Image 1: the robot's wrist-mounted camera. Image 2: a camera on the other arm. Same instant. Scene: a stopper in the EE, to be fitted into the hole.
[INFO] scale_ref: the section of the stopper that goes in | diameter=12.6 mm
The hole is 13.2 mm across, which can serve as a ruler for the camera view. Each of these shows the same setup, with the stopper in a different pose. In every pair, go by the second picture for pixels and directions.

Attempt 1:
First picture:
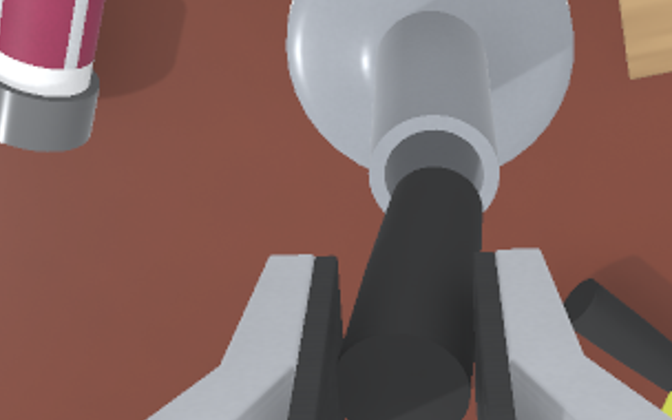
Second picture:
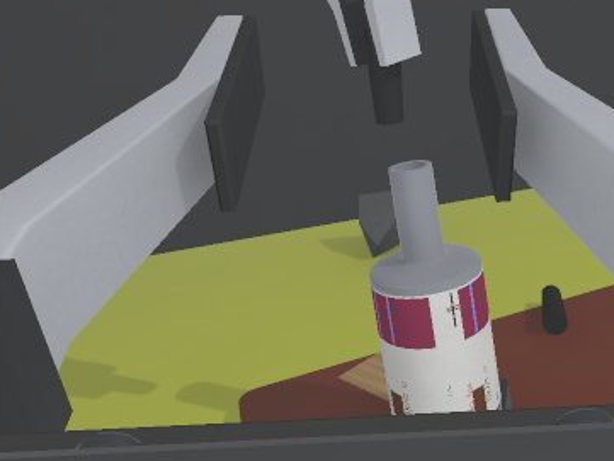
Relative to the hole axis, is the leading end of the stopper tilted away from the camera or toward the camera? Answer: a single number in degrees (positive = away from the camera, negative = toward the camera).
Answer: 5
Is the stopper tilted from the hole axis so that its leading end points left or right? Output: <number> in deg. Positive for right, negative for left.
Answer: -3
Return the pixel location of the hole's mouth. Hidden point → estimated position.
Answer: (410, 166)
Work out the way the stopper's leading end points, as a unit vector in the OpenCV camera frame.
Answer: [0.09, 0.97, 0.22]
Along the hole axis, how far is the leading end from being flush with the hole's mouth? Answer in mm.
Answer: 19.5 mm

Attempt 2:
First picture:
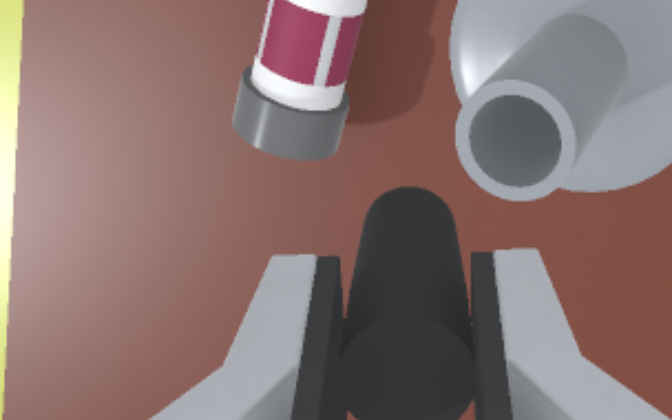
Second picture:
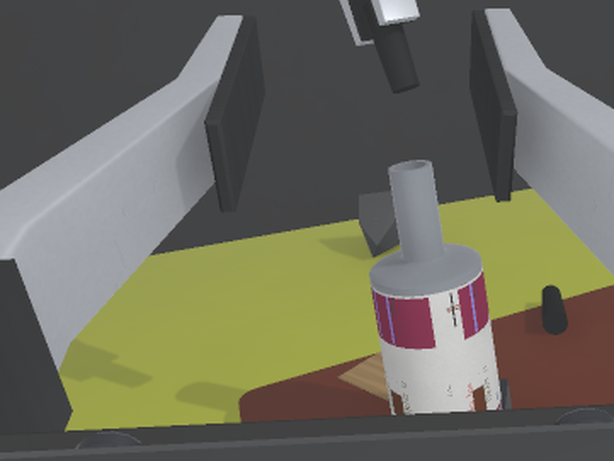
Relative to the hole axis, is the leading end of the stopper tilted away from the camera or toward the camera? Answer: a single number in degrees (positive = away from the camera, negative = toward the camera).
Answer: -17
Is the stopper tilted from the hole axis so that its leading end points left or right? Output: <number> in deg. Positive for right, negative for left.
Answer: 10
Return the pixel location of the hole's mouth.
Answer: (410, 166)
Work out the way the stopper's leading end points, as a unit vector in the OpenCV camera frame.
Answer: [0.31, 0.94, -0.15]
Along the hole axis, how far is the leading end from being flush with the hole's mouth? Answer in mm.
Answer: 31.0 mm

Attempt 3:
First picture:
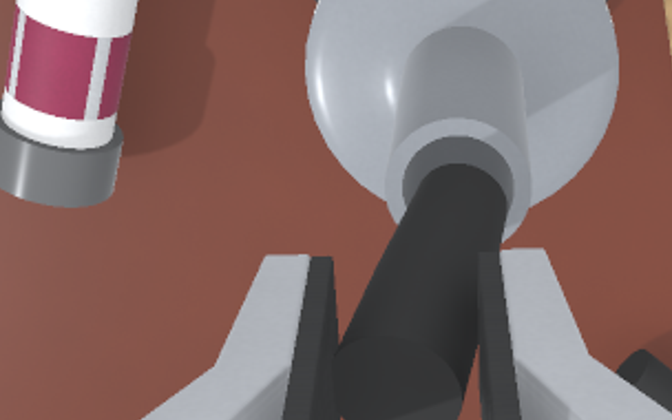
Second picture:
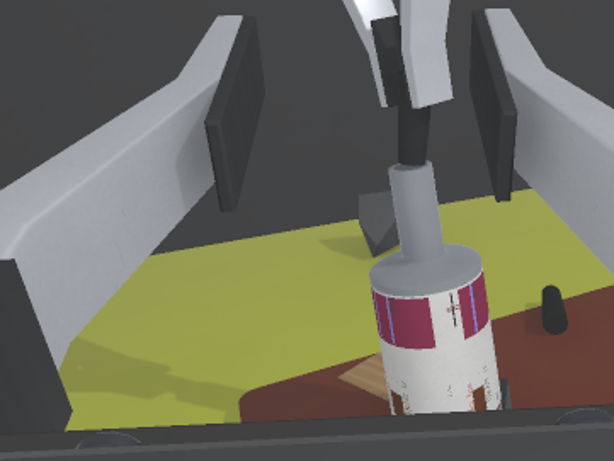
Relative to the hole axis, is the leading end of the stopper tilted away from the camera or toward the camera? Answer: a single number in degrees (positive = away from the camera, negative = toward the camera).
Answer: 5
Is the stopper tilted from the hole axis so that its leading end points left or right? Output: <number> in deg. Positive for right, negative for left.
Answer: -11
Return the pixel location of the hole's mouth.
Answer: (410, 166)
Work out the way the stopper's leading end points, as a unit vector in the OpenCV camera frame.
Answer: [-0.04, 0.98, 0.21]
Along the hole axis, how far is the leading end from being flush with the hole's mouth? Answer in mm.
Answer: 1.3 mm

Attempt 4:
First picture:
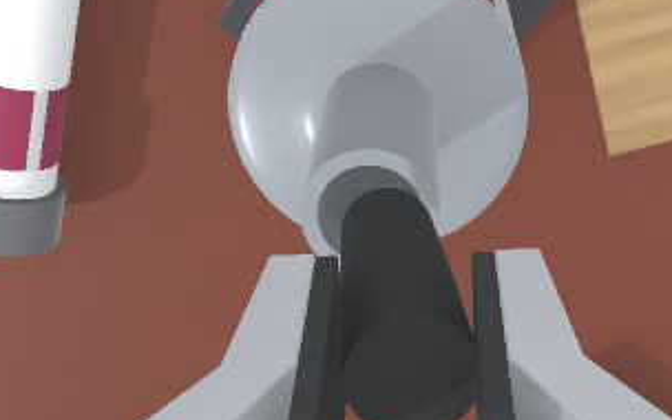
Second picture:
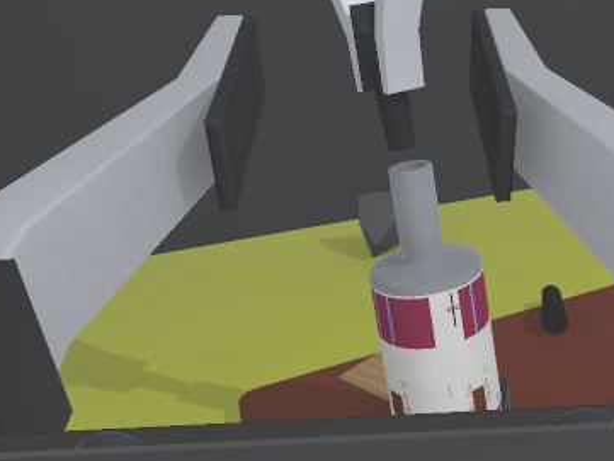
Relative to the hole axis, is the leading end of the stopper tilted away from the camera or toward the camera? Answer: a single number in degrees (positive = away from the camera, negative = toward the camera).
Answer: -4
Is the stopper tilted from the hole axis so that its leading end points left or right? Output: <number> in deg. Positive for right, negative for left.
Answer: 3
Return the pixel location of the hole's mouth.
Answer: (410, 166)
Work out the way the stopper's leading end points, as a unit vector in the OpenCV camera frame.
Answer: [0.19, 0.98, 0.05]
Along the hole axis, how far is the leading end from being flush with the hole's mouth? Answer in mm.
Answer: 7.2 mm

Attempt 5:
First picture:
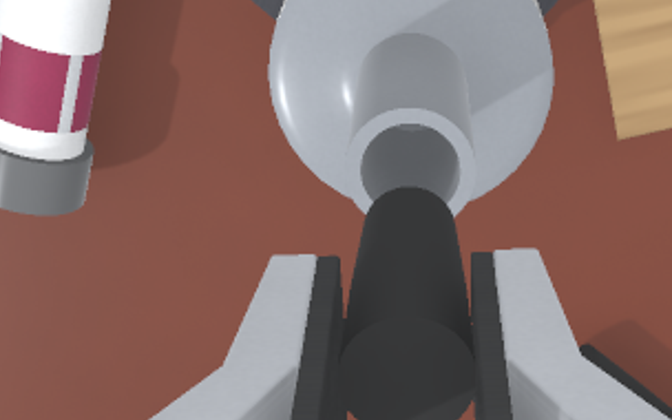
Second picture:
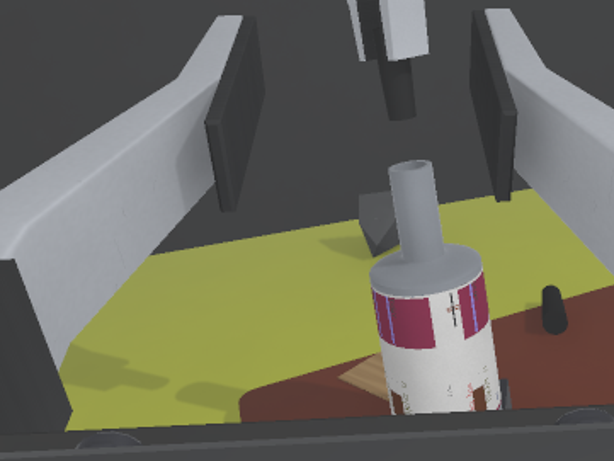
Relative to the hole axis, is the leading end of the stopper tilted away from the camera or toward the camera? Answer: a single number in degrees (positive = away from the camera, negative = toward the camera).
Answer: 0
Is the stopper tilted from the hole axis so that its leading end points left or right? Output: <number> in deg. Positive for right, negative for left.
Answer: 0
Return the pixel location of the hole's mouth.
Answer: (410, 166)
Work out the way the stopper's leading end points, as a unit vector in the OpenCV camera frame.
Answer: [0.15, 0.98, 0.13]
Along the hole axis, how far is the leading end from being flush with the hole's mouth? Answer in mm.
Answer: 19.5 mm
